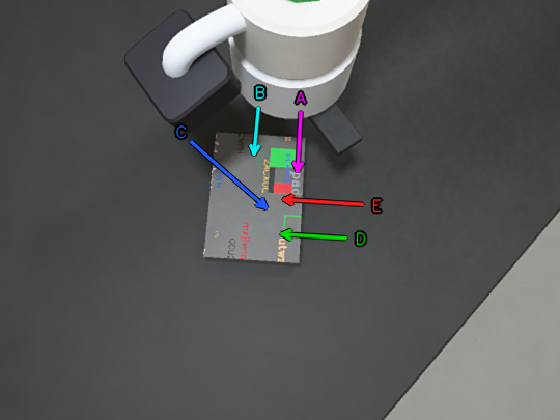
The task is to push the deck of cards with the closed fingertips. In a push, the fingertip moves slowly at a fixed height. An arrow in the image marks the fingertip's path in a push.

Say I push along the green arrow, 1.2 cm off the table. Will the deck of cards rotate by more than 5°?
Yes
